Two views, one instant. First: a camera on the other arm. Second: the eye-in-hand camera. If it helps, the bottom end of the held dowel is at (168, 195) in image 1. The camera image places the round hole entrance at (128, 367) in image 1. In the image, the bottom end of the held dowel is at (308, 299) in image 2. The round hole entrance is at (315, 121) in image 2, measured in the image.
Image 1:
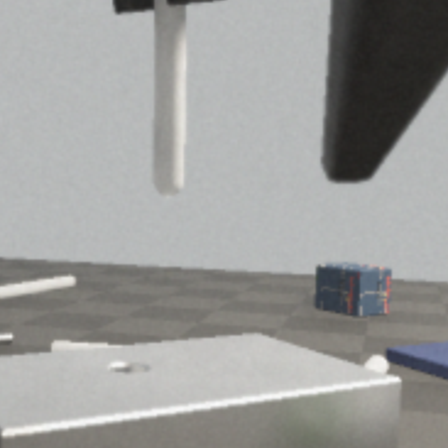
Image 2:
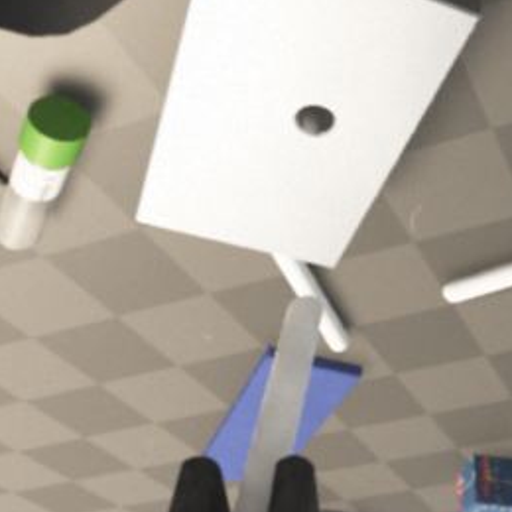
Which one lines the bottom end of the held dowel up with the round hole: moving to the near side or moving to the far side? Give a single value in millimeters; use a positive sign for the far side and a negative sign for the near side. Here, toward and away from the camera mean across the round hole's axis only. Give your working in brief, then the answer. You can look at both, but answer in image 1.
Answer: Image 1: leading end at (168, 195), round hole at (128, 367)
Image 2: leading end at (308, 299), round hole at (315, 121)
Let g be the gap along the axis, d the offset away from image 1's camera, and s the offset to the right in image 1
s ≈ 9.1 mm
In image 1 it looks 43.8 mm out along the axis: 0.97 g + 0.24 d - 0.01 s = 43.8
In image 2 it looks 3.2 mm across the axis (right is positive): 0.76 d - 0.65 s = 3.2
Solving: g = 42.3 mm, d = 12.0 mm
Answer: -12.0
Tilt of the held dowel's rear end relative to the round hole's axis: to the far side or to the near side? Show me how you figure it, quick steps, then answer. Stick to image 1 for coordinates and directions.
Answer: If it were straight, the held dowel would be seen about 89° from end-on
It's seen about 80° from end-on
Its rear end leans 89 - 80 = 9° to the near side, so its leading end points to the far side
Answer: Near side
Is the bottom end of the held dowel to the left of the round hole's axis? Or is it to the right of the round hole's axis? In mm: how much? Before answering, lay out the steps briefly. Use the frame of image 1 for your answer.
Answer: Leading end at (168, 195), round hole at (128, 367)
Gap along the axis ≈ 42.2 mm
Pushed straight in, it lands at (164, 357)
Its miss has a component of 35.6 px right
Scale that way ≈ 3.92 px/mm
Offset = 35.6 / 3.92 = 9.1 mm
Answer: Right, 9.1 mm
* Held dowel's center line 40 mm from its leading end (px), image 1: (170, 33)
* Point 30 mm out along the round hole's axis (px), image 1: (130, 246)
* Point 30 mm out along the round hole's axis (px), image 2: (304, 213)
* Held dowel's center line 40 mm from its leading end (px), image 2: (268, 461)
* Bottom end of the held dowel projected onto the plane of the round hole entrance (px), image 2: (322, 164)
